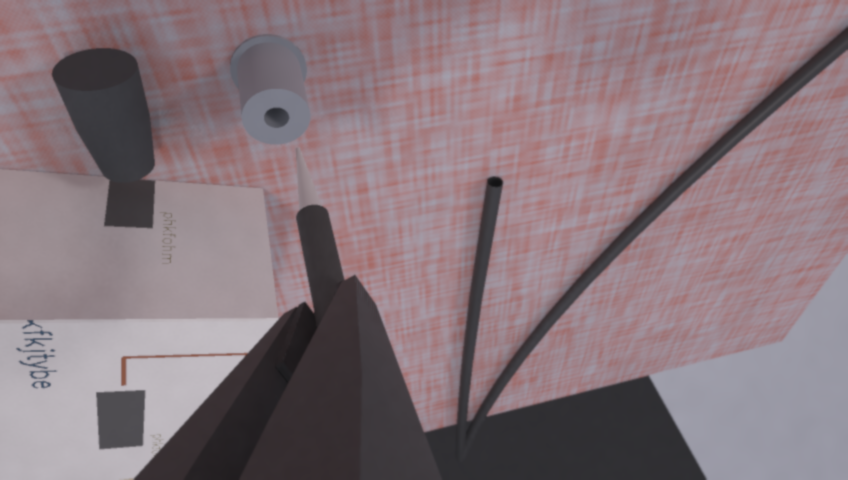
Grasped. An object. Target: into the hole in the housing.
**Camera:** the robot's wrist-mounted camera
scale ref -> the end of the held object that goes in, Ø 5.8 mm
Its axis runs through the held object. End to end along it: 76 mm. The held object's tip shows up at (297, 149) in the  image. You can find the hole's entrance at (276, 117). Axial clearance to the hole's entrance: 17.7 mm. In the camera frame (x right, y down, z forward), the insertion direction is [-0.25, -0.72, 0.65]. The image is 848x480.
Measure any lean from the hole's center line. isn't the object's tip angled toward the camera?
yes
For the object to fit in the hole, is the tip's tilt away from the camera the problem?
No
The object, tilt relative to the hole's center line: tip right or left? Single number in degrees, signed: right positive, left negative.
-1
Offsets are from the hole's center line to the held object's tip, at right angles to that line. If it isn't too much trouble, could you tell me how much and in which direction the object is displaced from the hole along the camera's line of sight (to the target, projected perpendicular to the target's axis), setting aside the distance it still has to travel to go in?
2 mm toward the camera
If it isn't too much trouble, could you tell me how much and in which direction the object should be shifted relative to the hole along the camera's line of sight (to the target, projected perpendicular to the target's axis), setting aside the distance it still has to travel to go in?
2 mm away from the camera
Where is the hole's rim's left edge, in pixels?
(263, 119)
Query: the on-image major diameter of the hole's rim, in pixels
25
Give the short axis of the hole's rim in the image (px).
20
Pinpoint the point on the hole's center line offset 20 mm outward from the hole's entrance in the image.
(283, 163)
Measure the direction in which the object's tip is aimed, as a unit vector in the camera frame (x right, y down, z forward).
[-0.27, -0.74, 0.61]
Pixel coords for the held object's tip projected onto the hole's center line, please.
(282, 157)
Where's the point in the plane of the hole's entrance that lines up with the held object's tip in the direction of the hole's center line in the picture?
(290, 109)
